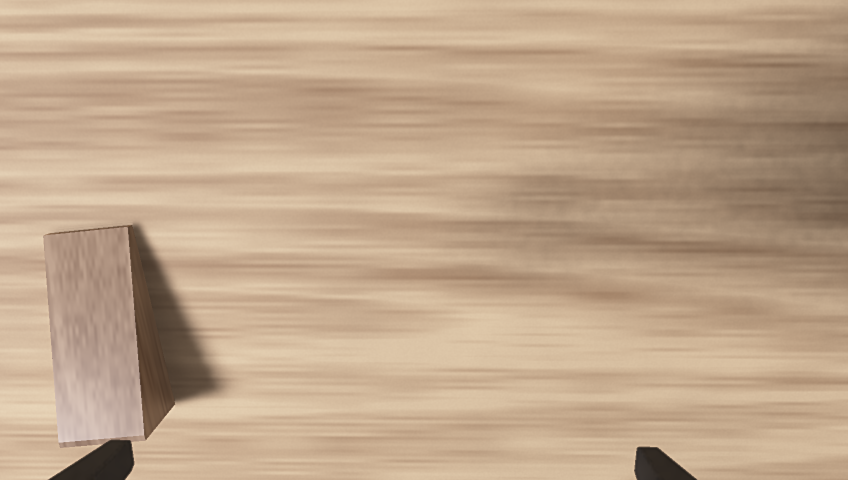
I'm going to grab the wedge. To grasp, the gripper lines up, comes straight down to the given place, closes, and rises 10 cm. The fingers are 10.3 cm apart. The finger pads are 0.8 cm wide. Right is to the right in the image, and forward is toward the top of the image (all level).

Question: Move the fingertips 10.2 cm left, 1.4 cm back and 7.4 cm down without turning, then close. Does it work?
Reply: Yes.
